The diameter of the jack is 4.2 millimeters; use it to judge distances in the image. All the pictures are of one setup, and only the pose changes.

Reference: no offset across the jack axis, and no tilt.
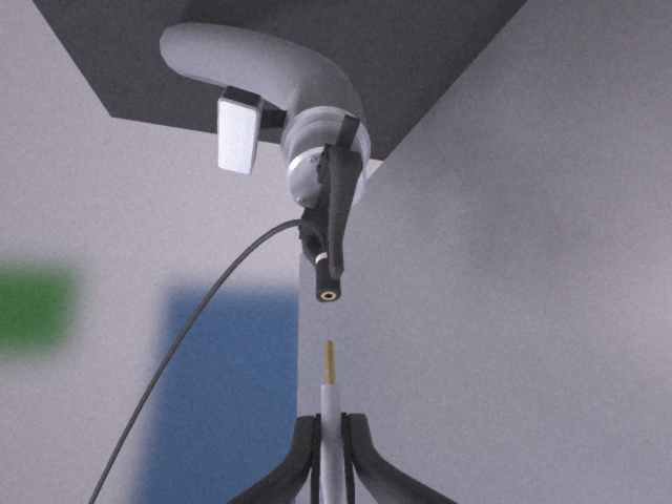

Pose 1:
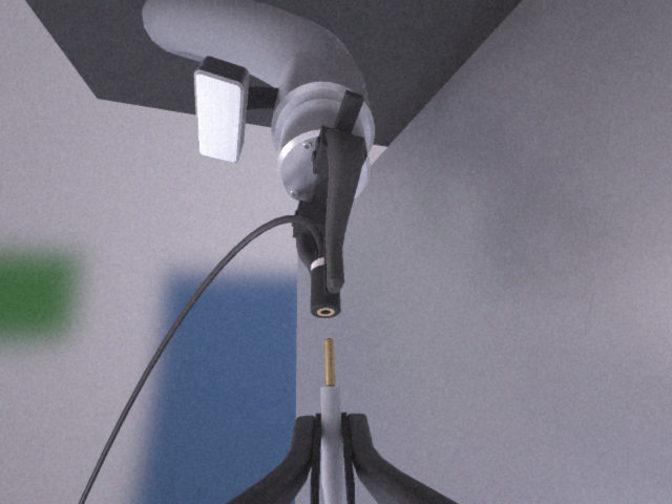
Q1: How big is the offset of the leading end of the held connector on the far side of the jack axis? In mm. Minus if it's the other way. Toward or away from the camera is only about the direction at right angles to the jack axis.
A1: 9.9

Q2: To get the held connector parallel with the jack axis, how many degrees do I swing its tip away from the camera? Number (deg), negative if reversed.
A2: 8.5

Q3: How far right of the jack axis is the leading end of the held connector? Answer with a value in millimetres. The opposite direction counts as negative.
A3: 1.2
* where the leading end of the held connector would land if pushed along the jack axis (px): [328, 322]
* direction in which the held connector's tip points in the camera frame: [-0.05, -0.87, 0.50]

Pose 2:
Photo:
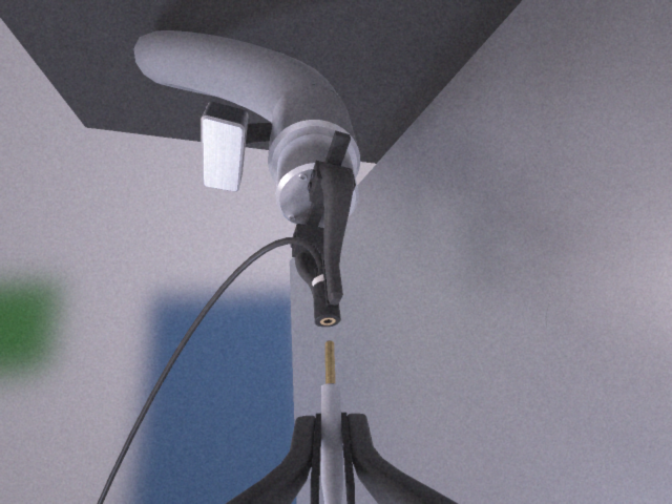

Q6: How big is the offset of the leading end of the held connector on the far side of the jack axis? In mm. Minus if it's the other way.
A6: -3.8

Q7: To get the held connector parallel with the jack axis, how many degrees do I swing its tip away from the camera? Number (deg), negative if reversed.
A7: 0.0

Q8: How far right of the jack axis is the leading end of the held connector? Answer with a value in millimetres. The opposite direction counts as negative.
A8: -0.1
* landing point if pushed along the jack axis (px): [327, 317]
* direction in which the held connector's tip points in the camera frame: [-0.04, -0.75, 0.66]

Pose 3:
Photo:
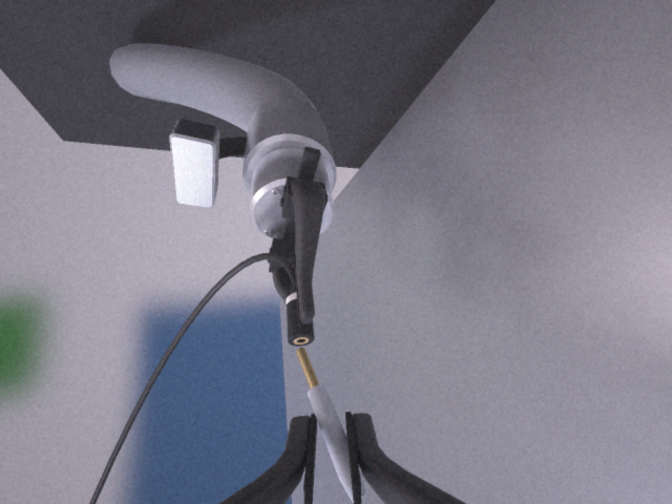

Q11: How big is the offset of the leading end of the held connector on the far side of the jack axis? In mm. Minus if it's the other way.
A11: -6.1

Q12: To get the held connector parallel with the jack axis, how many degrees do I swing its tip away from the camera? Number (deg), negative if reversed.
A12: -3.7

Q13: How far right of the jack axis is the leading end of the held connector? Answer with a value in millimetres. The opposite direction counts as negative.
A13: -0.7
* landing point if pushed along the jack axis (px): [299, 335]
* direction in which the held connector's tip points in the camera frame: [-0.43, -0.64, 0.63]

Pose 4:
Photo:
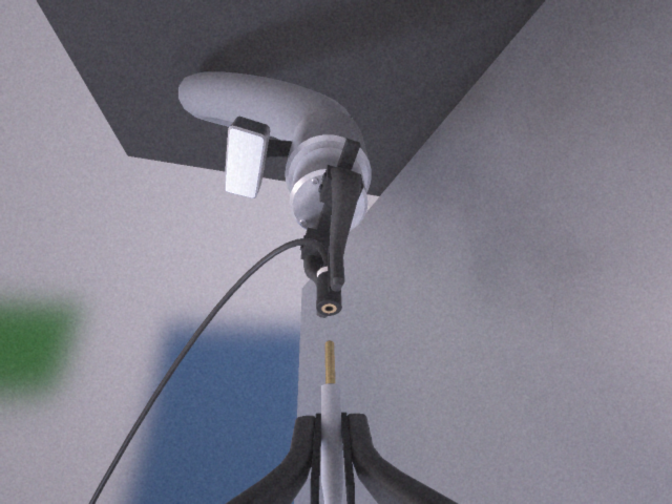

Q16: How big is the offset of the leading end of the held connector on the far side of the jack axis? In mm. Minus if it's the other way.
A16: 0.1

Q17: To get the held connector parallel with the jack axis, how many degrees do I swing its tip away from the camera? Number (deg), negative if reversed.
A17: 7.5

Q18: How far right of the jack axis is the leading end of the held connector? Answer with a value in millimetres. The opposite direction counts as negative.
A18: 0.1
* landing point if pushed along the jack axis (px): [329, 308]
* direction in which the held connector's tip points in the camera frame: [-0.04, -0.75, 0.66]

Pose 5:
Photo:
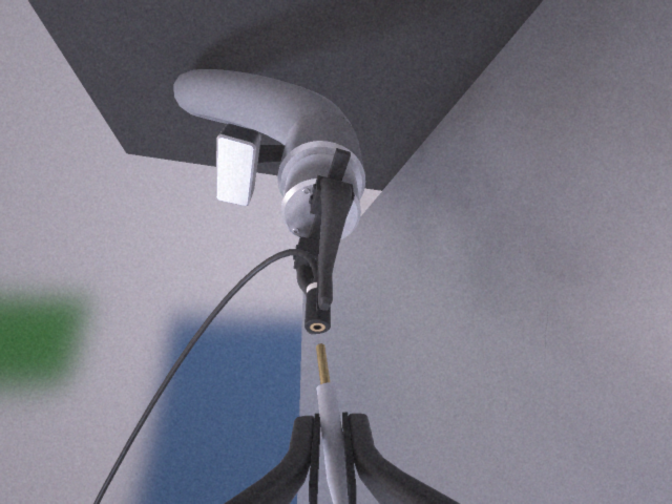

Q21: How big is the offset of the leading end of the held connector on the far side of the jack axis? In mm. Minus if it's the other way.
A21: -2.6

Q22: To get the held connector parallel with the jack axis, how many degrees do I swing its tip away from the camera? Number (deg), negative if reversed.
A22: -0.5

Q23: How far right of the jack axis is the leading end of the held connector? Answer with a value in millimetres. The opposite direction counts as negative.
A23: 1.4
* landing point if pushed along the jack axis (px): [320, 324]
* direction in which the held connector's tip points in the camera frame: [-0.17, -0.67, 0.72]

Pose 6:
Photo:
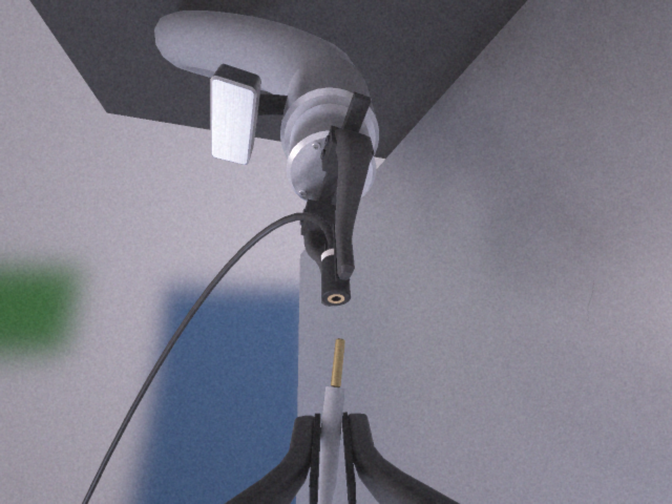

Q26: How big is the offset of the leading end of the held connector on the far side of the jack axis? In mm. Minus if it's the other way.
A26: 8.9

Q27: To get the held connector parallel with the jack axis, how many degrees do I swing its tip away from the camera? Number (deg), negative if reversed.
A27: 13.9

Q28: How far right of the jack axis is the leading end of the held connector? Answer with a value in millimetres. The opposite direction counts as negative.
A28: 1.0
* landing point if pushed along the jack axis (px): [339, 309]
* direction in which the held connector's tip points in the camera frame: [0.11, -0.89, 0.45]

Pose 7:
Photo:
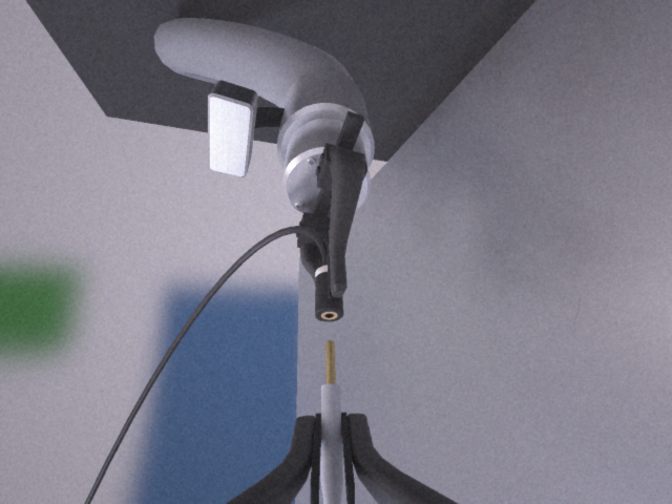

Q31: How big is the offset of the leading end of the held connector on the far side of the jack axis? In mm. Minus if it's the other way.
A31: 8.1

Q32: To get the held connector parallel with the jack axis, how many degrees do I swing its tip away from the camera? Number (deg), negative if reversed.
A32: 0.0

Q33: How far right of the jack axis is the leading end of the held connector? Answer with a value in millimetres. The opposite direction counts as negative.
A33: 0.1
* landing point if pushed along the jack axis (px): [329, 324]
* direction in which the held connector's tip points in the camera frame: [-0.03, -0.75, 0.66]
